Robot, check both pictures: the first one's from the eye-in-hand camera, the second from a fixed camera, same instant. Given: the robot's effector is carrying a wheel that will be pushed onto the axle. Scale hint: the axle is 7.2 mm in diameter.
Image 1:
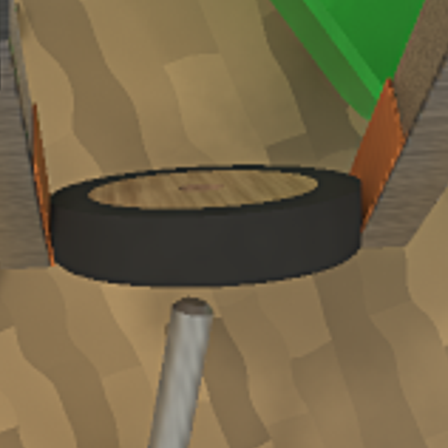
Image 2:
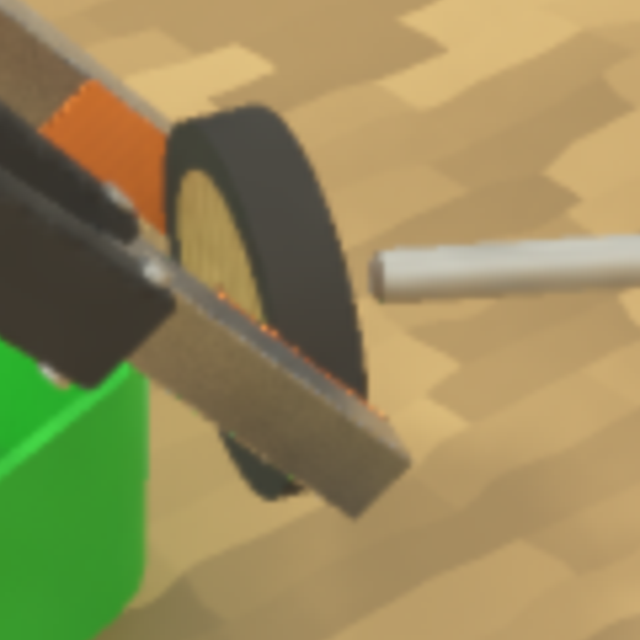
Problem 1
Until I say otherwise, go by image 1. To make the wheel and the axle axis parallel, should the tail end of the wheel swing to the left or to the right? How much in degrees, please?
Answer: right, 11.4 deg
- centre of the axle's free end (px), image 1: (194, 301)
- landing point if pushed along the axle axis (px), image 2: (369, 288)
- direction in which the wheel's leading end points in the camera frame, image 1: [0.08, 0.96, 0.26]
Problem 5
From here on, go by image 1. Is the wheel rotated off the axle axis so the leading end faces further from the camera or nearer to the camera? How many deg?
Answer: nearer, 1.9 deg
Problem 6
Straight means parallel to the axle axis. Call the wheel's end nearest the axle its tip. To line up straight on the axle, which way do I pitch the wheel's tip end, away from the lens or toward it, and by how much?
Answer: Away from the lens, 1.9°
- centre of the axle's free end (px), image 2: (369, 278)
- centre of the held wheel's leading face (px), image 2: (302, 292)
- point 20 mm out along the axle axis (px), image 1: (215, 187)
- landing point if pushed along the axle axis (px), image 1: (194, 298)
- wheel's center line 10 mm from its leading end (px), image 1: (201, 191)
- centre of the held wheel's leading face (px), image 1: (202, 249)
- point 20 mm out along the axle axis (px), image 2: (216, 288)
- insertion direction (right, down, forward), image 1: [-0.11, 0.94, 0.33]
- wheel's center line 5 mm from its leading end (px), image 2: (266, 301)
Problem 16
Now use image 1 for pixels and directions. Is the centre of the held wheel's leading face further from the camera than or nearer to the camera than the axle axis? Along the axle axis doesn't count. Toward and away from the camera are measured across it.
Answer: further
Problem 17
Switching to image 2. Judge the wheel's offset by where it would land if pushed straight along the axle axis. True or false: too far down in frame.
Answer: True
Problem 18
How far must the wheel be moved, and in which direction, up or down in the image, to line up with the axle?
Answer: 1.3 mm up
